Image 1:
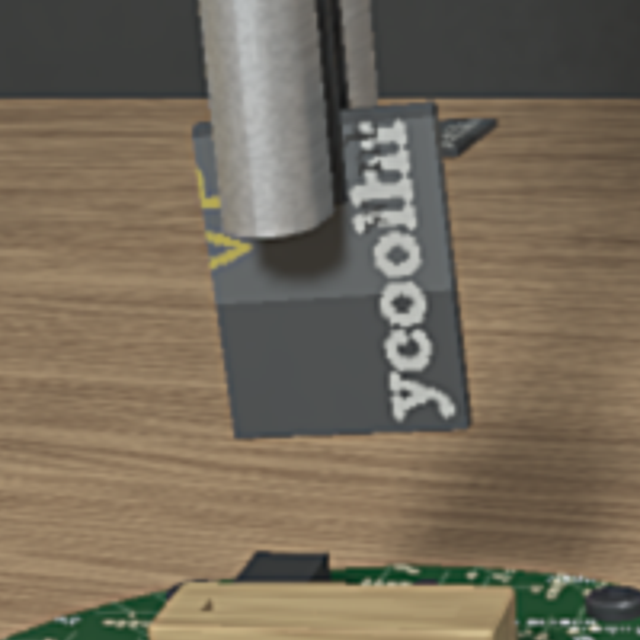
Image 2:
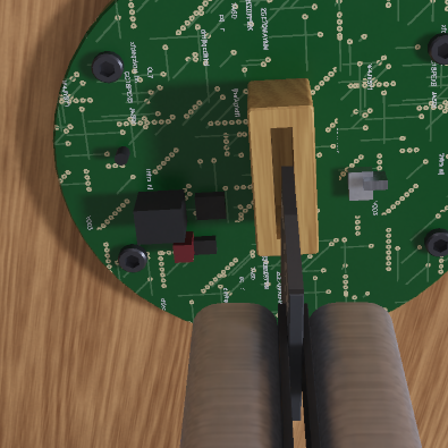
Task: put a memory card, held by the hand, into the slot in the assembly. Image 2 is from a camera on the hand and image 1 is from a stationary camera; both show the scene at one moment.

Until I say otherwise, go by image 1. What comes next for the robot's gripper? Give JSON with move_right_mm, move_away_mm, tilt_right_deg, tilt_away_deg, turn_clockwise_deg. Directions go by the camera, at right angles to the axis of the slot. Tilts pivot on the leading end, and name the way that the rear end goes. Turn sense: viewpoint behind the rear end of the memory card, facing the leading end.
{"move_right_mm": -3.4, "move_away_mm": 0.8, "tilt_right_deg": 3, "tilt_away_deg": -1, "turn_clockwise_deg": -3}
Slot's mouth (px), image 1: [330, 606]
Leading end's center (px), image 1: [352, 432]
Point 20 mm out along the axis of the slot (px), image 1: [315, 417]
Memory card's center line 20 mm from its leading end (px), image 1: [327, 235]
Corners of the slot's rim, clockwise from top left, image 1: [211, 596], [463, 600], [455, 615], [199, 611]
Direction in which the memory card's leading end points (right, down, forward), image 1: [0.15, 0.94, 0.29]
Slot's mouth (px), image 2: [284, 184]
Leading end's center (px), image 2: [286, 221]
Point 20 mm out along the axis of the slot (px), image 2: [288, 243]
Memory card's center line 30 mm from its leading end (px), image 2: [294, 350]
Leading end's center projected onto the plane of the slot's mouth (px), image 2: [283, 169]
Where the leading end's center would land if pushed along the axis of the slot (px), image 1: [364, 606]
